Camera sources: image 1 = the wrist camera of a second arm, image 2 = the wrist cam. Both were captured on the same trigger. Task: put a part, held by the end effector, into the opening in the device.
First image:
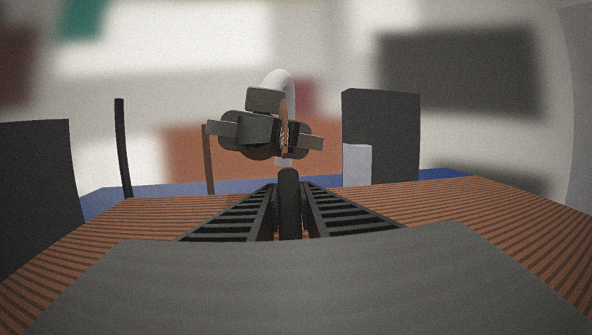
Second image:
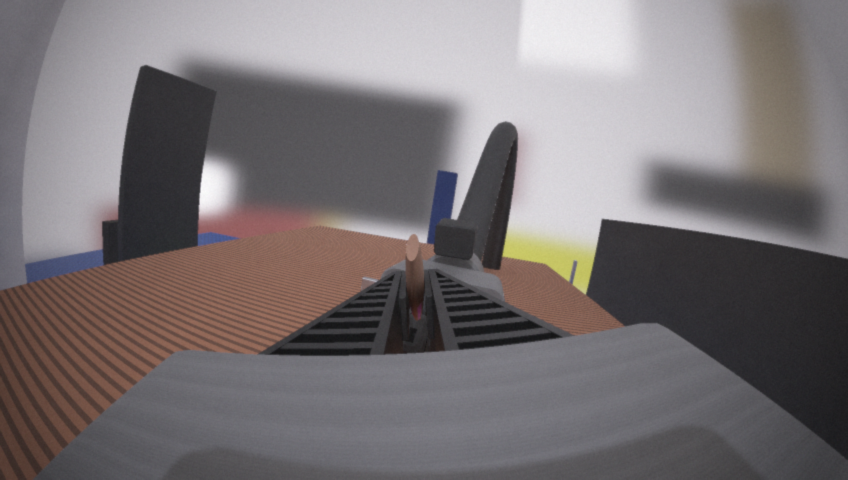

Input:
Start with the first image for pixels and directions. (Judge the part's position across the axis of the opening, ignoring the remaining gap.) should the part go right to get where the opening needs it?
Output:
yes
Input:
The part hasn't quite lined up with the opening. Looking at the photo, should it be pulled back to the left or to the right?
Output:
It should be pulled back to the right.
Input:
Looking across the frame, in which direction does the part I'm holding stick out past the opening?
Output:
To the left.
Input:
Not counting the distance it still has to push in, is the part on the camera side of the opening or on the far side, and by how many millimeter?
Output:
On the camera side, 6 mm.
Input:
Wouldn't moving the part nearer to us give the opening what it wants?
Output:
No
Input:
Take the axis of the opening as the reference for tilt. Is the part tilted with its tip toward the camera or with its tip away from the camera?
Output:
It's tilted 6° with its tip toward the camera.
